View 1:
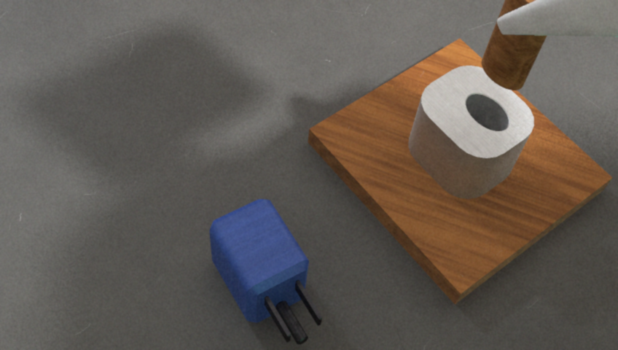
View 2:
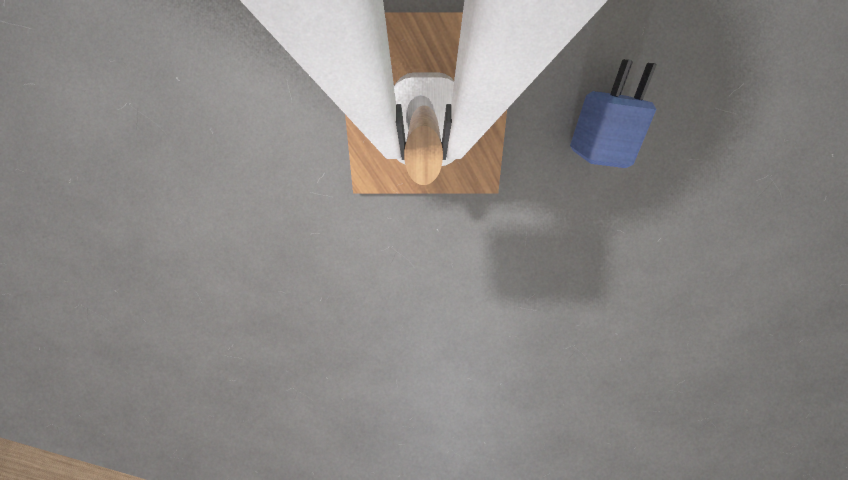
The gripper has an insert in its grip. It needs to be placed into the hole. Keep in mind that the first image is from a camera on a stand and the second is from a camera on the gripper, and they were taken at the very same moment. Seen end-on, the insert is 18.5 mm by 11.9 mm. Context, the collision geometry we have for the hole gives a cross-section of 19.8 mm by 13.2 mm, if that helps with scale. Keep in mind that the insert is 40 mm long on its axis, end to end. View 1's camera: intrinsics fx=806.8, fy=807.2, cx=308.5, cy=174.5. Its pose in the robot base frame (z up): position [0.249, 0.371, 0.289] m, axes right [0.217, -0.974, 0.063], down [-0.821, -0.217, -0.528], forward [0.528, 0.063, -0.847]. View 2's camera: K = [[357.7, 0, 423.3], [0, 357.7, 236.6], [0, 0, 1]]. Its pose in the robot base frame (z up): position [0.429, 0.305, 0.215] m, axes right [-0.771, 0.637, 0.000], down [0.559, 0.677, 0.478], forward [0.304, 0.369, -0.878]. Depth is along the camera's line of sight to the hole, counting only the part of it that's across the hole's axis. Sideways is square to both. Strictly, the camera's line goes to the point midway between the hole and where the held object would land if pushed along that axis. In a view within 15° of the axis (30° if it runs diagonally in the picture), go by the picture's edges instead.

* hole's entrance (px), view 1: (487,111)
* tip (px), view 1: (502,72)
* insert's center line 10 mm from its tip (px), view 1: (510,54)
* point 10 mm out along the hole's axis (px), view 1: (494,96)
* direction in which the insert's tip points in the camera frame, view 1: [-0.07, 0.53, 0.85]
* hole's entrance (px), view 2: (420,118)
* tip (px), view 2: (424,129)
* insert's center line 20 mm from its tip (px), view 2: (423,140)
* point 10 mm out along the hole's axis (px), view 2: (420,122)
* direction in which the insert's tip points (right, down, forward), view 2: [0.01, -0.47, 0.88]
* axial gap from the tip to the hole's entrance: 25.7 mm
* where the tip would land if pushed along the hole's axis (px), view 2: (424,117)
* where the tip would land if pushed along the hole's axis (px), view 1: (484,114)
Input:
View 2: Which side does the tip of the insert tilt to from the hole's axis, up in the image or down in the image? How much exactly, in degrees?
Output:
0°
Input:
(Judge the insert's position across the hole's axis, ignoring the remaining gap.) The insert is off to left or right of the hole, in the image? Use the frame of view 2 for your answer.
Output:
Right
